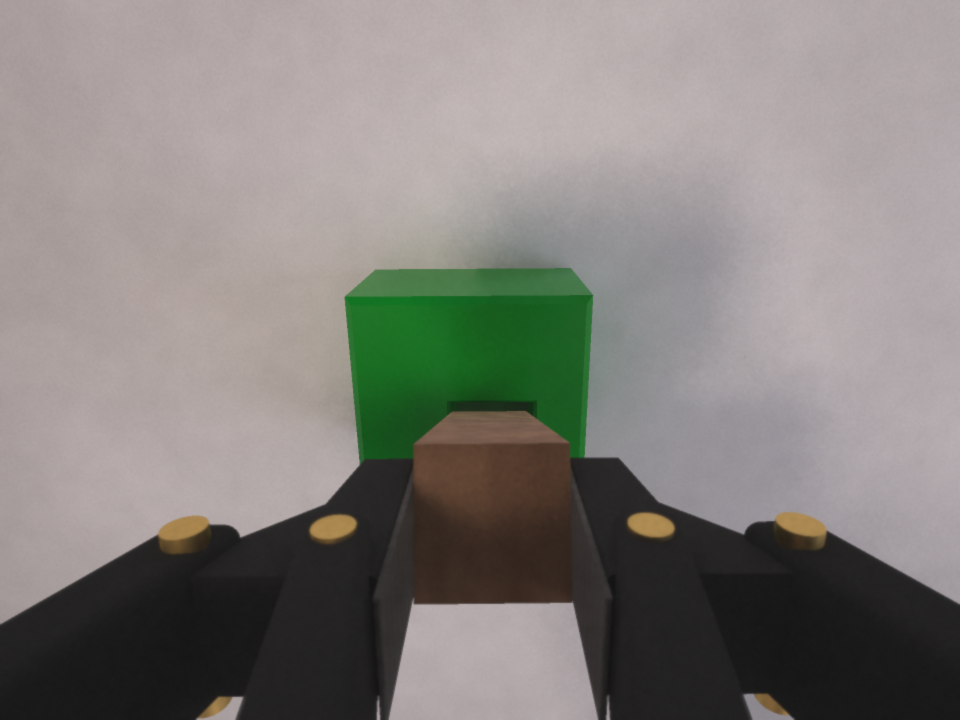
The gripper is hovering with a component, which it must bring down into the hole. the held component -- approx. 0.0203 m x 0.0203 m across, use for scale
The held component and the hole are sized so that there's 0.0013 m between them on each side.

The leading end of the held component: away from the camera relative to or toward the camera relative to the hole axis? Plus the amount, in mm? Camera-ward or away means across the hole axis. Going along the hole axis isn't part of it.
0.2 mm away

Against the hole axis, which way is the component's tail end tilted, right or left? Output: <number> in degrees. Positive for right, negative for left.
0

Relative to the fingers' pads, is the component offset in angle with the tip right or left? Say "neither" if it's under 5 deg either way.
neither

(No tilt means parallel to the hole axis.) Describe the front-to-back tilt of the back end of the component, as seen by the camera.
Leaning toward the camera

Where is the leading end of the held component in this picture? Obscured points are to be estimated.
(489, 448)

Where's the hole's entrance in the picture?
(492, 441)

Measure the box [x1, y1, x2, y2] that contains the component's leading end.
[452, 411, 526, 486]

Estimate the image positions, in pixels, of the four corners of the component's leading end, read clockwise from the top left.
(452, 411), (525, 411), (526, 485), (452, 486)

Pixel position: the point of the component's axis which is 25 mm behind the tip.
(489, 461)

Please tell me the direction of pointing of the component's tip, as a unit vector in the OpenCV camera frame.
[-0.01, 0.06, 1.00]

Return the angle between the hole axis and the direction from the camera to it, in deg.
28

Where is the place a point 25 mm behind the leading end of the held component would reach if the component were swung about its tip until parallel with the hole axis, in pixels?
(489, 500)
